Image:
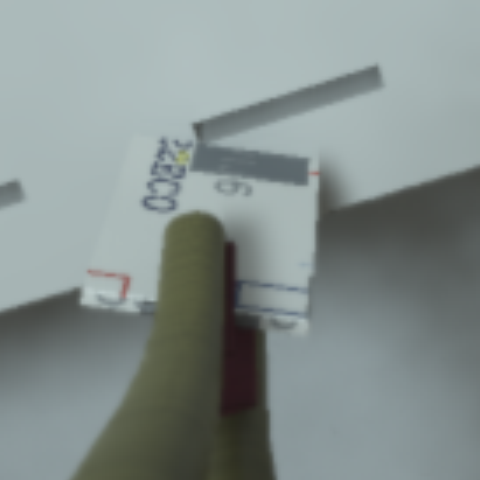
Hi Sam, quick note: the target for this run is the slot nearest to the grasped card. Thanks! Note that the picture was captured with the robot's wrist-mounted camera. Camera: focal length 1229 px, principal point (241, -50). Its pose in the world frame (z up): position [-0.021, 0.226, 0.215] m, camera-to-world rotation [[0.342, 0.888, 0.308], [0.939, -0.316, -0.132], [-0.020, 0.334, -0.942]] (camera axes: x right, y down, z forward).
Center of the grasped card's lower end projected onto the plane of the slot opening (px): (226, 146)
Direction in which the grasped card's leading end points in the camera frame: [0.09, -0.37, 0.93]
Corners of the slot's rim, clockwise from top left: (191, 124), (377, 64), (385, 87), (200, 145)

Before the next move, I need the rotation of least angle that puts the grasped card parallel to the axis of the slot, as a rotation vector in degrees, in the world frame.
[-4, -1, 0]

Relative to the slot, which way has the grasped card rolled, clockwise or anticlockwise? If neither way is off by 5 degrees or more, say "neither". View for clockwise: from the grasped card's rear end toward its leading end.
Clockwise

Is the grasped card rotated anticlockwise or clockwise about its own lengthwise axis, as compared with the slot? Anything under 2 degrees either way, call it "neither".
Clockwise
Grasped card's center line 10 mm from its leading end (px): (217, 196)

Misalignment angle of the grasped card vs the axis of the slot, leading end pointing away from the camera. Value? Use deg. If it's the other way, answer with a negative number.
-2

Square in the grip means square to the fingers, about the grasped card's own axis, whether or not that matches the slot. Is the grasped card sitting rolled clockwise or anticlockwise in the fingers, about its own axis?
Clockwise
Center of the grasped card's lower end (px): (225, 153)
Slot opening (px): (287, 105)

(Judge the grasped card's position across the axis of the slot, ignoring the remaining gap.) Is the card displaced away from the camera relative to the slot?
Yes

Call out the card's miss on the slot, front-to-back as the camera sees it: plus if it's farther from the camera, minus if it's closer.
+6.0 mm
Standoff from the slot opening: 1.9 mm

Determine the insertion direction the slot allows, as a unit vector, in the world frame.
[0.00, 0.00, -1.00]
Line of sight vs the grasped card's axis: 32 degrees
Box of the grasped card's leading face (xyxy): [132, 134, 319, 172]

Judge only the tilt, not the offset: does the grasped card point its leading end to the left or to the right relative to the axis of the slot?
Right

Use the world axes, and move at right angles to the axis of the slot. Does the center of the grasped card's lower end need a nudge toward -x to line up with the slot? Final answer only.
Yes
